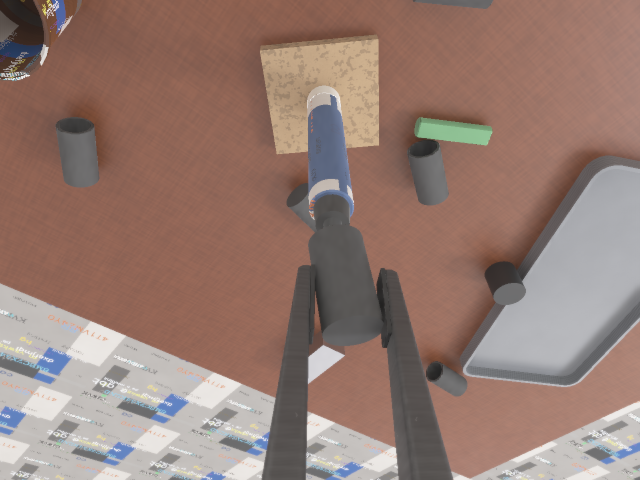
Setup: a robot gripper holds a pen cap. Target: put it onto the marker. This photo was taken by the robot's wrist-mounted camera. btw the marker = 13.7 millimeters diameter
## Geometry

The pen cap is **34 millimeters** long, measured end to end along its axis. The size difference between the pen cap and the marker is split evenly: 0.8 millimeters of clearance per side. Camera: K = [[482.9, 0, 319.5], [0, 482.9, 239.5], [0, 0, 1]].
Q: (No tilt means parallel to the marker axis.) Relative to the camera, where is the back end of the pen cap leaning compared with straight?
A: Away from the camera
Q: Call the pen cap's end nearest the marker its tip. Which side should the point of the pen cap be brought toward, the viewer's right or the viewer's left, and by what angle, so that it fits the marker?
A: The viewer's right, 5.7°
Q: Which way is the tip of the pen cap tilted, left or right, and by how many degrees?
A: Left, 5.7 degrees
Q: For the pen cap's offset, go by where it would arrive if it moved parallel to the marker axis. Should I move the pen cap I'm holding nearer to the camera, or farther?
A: I should move it farther.
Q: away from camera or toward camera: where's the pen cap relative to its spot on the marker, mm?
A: toward camera, 2 mm
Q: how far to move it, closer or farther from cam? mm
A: farther, 2 mm
